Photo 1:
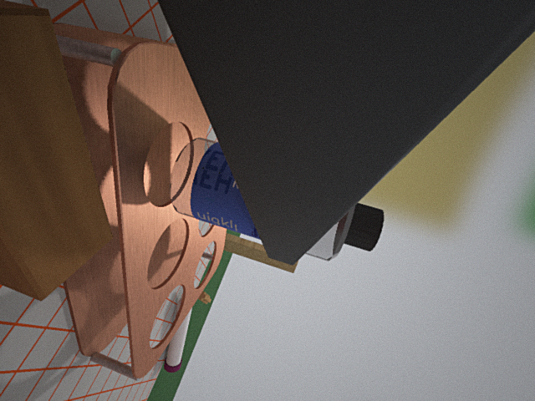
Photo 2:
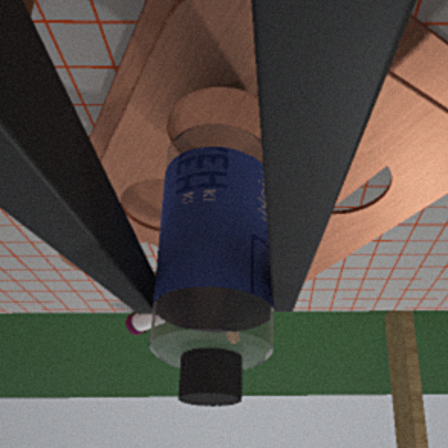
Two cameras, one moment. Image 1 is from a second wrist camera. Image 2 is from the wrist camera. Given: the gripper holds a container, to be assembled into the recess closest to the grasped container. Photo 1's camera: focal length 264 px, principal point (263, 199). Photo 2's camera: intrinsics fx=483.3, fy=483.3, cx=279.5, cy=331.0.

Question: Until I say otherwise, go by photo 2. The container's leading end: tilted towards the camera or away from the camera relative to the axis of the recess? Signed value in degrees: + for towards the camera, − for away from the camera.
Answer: 0

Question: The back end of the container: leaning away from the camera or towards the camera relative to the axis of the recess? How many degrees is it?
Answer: 0 degrees
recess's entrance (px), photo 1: (172, 165)
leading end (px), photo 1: (189, 175)
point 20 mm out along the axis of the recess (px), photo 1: (214, 177)
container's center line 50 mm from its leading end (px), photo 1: (301, 208)
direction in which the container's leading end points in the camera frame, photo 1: [-0.95, -0.28, 0.16]
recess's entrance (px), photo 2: (226, 134)
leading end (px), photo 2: (220, 158)
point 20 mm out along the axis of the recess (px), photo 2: (224, 185)
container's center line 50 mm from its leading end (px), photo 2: (214, 299)
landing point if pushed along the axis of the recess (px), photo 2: (221, 136)
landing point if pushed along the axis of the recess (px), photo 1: (171, 169)
